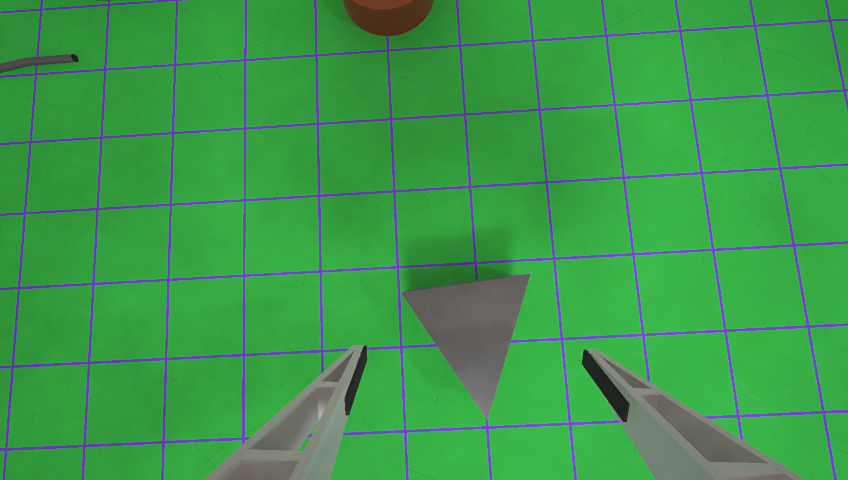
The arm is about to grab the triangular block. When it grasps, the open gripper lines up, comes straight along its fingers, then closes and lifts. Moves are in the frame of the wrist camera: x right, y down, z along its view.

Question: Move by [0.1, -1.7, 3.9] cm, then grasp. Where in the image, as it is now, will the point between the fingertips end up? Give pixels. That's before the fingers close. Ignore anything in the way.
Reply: [462, 286]

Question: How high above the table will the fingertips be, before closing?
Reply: 2.4 cm

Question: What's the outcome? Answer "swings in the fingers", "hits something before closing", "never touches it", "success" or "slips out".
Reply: success

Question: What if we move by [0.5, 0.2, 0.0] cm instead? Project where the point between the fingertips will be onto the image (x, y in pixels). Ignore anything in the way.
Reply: [489, 361]

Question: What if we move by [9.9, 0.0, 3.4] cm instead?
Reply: [694, 327]
